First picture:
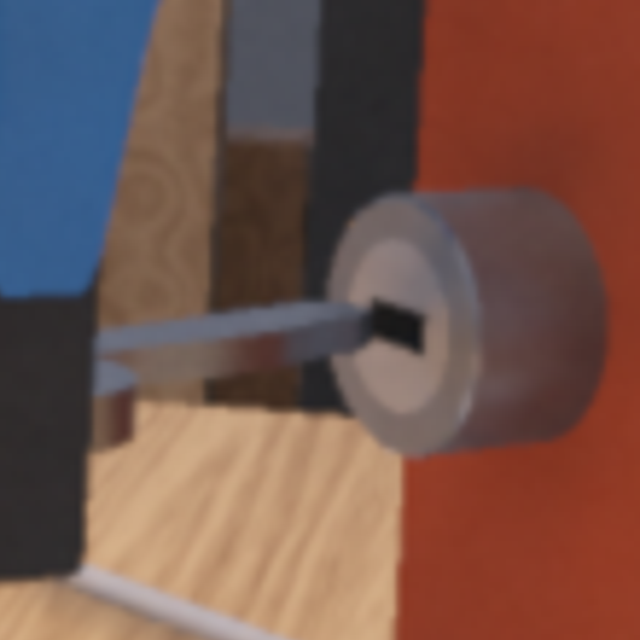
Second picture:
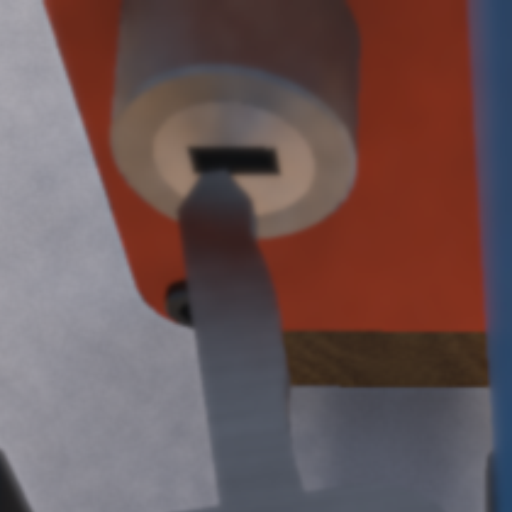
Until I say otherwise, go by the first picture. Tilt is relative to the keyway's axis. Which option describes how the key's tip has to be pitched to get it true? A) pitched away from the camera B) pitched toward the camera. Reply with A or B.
B
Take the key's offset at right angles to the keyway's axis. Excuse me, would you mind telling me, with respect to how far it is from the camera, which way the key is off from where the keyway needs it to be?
Too far from the camera
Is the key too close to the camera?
No.
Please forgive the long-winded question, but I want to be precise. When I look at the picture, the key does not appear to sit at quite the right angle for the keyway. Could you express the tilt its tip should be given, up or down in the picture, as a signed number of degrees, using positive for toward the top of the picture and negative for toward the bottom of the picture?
-2°
